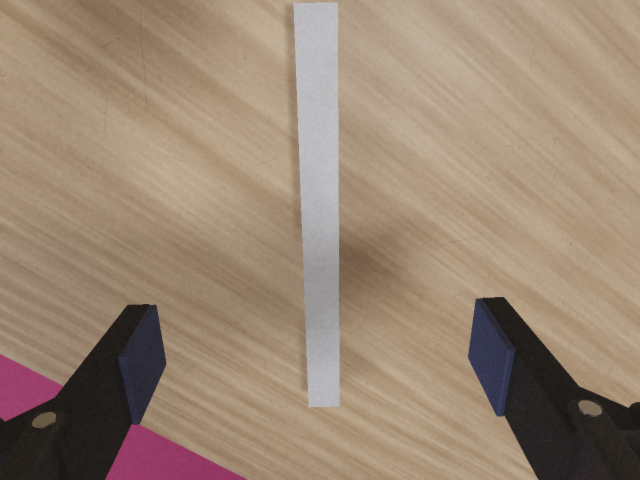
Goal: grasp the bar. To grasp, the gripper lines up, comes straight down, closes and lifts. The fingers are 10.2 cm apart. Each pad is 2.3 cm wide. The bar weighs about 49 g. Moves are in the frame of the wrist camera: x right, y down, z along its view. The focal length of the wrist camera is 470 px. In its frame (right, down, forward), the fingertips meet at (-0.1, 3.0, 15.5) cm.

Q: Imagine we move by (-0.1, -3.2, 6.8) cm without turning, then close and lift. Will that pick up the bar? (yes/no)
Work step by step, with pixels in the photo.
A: Open fingertips: (208, 239) and (423, 235)
Their height above the table: 1.0 cm
Way in: clear.
The fingers overlap it by 0.7 cm from their tips.
Width at the pads: 1.6 cm
Once gripped, the pads press on it head-on.
Weight: about 49 g
Center of mass: (320, 233), 0.1 cm horizontally from the middle of where it's gripped
The pads can hold that.
Answer: yes

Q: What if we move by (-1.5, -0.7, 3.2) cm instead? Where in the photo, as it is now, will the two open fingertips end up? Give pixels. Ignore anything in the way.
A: (151, 299) and (407, 294)

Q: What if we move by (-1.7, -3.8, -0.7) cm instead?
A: (99, 217) and (424, 211)

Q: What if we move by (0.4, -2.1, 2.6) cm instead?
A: (194, 266) and (458, 260)

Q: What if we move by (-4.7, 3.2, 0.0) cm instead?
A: (18, 431) and (328, 424)
